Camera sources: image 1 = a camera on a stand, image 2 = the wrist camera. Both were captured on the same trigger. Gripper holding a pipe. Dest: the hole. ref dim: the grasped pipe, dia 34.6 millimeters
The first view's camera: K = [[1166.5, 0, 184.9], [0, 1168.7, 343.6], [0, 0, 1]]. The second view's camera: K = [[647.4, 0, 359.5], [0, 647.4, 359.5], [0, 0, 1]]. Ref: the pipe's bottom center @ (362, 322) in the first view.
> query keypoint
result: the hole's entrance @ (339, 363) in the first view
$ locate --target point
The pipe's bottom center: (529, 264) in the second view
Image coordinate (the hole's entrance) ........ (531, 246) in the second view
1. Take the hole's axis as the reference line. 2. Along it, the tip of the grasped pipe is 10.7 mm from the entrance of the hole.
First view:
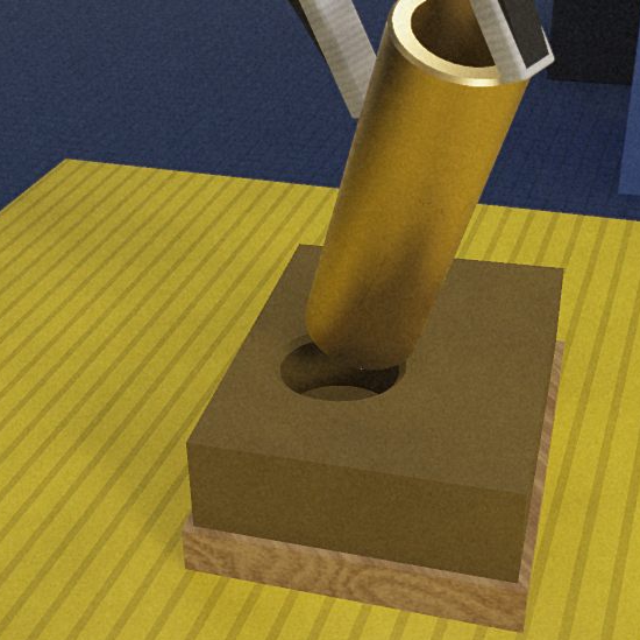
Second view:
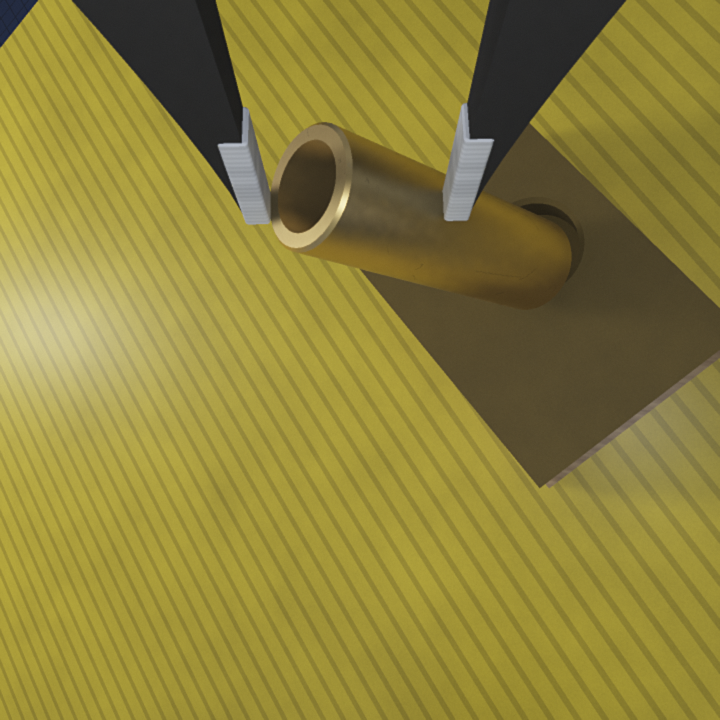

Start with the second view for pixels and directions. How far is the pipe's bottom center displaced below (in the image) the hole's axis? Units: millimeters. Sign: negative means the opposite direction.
9
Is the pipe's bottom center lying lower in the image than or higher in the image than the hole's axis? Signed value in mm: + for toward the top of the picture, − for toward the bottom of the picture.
-9
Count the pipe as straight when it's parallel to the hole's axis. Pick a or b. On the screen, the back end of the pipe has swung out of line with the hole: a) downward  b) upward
b
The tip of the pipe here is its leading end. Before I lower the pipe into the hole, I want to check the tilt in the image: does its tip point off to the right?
Yes
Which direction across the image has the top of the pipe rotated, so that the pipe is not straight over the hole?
Left
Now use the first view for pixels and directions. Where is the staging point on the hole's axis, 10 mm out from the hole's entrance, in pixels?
(339, 334)
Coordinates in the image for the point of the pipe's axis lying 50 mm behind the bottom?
(403, 205)
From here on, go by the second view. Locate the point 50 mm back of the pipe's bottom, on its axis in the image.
(443, 234)
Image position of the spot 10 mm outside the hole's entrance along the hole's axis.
(527, 240)
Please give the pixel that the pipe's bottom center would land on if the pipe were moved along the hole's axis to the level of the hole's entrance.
(533, 269)
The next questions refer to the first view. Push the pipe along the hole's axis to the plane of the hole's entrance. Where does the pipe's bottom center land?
(362, 352)
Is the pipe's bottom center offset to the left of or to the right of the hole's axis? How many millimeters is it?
Right, 7 mm
